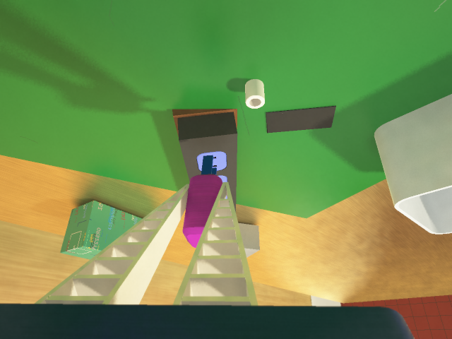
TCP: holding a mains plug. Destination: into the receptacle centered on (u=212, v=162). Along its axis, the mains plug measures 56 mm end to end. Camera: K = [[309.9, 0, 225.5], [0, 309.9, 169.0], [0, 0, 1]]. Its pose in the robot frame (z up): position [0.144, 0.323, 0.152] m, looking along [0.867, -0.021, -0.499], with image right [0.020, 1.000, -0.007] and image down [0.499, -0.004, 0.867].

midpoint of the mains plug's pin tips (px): [210, 162]
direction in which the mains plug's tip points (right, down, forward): [0.05, -0.79, 0.61]
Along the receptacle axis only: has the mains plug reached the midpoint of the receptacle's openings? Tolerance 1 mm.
no
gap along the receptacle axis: 22.9 mm
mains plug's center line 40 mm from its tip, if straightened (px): [216, 219]
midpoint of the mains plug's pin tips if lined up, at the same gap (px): [215, 187]
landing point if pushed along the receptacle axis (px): [207, 134]
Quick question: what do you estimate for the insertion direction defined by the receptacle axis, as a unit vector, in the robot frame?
[0.00, -0.13, -0.99]
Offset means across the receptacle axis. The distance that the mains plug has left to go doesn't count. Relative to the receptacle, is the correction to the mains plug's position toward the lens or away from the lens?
Away from the lens
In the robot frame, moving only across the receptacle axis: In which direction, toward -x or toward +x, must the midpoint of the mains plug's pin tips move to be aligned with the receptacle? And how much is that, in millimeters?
+x, 38.0 mm
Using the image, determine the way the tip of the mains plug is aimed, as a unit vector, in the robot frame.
[0.14, 0.04, -0.99]
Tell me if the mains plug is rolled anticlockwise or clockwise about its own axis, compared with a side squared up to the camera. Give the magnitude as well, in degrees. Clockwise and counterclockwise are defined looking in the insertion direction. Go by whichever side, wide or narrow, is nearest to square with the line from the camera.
anticlockwise, 15°
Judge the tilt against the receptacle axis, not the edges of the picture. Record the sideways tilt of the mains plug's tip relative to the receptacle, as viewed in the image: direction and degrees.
Right, 10°
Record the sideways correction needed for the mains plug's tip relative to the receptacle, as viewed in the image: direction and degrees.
Left, 10°
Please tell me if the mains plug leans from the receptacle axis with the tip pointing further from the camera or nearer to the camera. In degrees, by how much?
further, 8°
